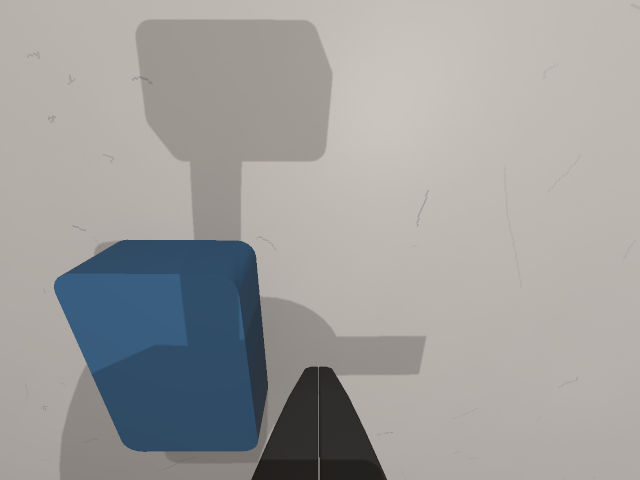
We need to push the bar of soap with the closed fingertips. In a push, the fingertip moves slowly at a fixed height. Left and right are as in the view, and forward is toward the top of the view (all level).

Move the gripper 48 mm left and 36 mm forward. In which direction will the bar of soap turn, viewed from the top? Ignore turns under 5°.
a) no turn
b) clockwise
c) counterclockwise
c
